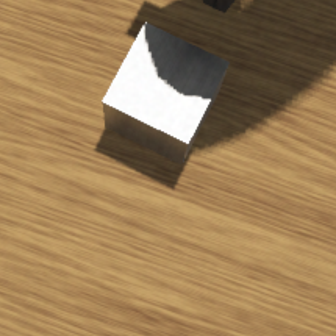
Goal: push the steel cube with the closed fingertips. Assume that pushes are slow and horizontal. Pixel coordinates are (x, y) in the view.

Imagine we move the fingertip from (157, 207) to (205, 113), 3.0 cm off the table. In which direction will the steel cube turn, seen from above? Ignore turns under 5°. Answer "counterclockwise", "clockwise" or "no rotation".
counterclockwise
